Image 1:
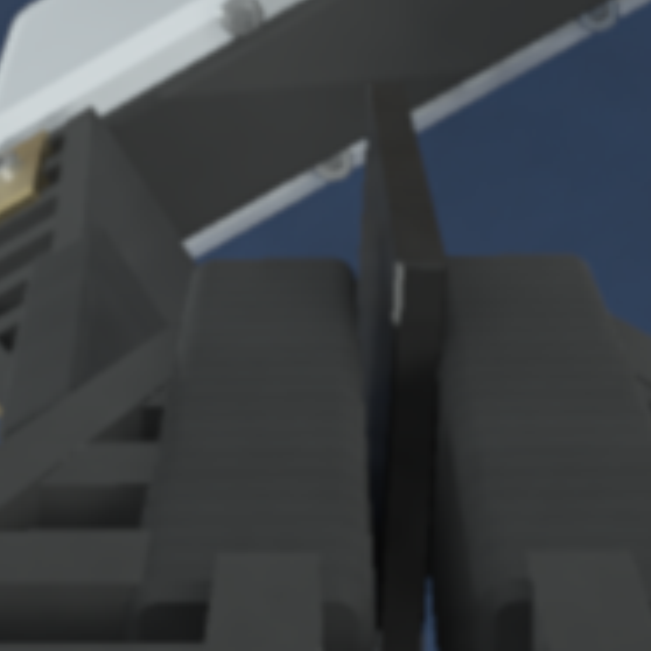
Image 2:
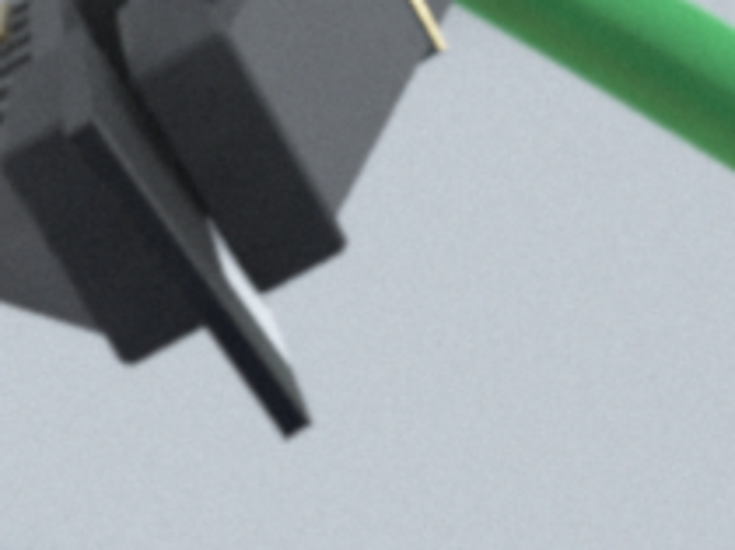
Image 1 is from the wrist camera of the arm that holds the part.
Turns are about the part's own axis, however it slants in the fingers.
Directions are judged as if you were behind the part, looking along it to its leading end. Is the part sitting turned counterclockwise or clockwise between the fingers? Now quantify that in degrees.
4 deg clockwise
